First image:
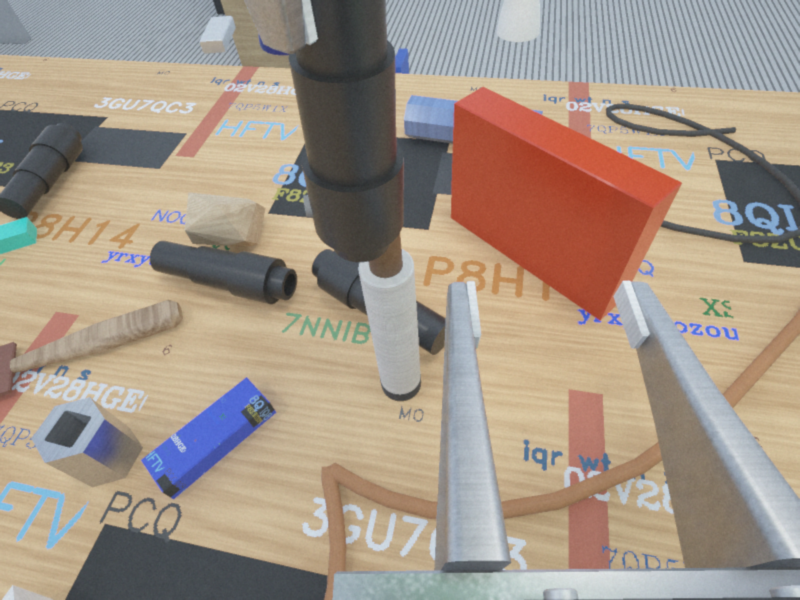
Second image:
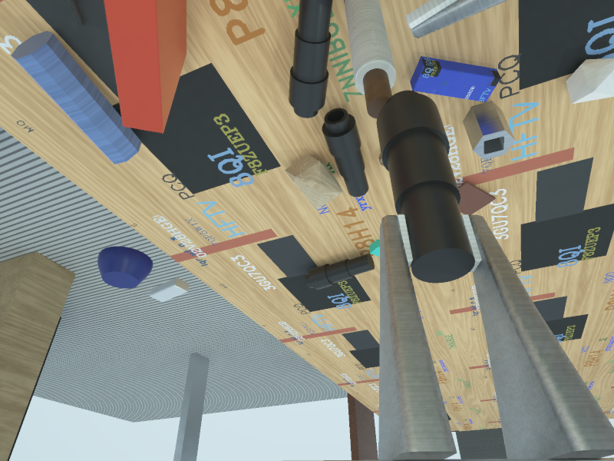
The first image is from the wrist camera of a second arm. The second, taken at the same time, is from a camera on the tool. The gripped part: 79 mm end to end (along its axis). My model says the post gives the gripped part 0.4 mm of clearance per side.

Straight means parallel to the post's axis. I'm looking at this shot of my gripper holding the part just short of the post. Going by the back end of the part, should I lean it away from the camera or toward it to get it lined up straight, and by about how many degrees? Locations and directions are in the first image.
Away from the camera, 2°
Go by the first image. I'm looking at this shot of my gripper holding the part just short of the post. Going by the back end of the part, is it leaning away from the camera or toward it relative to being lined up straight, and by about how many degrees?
Toward the camera, 2°
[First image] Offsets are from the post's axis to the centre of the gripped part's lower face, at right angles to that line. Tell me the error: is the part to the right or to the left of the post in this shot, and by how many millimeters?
To the left, 6.4 millimeters
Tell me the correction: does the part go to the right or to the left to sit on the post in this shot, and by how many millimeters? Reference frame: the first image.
To the right, 6.4 millimeters
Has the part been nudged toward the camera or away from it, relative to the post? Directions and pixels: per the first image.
Toward it
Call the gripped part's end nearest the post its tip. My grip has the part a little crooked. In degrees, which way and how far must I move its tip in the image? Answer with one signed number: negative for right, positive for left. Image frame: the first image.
-3°
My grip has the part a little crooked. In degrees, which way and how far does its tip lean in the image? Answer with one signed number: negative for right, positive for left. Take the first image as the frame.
3°
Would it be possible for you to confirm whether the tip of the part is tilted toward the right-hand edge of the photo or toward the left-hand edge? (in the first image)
It is tilted toward the left-hand edge.
